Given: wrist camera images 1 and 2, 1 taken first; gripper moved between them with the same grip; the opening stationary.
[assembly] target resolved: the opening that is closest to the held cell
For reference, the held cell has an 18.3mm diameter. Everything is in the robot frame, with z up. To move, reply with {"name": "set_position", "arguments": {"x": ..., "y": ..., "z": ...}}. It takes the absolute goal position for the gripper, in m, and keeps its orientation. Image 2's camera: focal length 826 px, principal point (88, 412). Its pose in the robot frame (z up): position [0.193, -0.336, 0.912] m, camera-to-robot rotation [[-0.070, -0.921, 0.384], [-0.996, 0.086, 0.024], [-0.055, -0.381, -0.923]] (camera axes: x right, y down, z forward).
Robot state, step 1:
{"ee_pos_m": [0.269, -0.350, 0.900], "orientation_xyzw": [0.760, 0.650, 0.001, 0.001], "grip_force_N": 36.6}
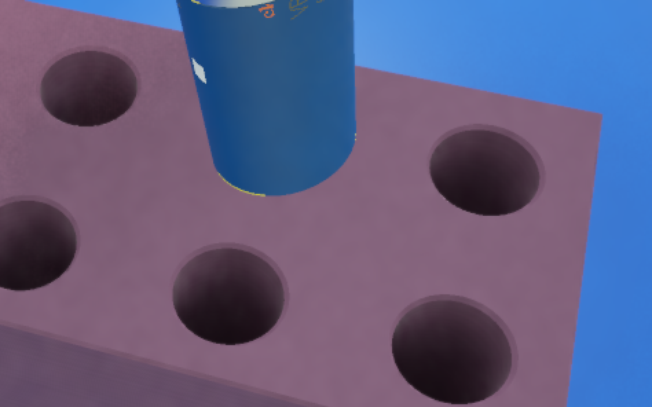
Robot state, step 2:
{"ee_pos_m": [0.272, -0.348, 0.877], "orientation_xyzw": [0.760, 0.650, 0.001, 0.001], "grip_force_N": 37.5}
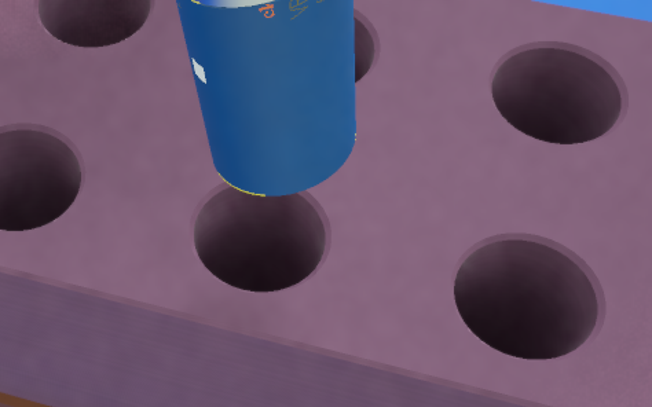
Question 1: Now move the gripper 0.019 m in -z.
{"name": "set_position", "arguments": {"x": 0.272, "y": -0.348, "z": 0.858}}

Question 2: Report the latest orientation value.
[0.760, 0.650, 0.001, 0.001]
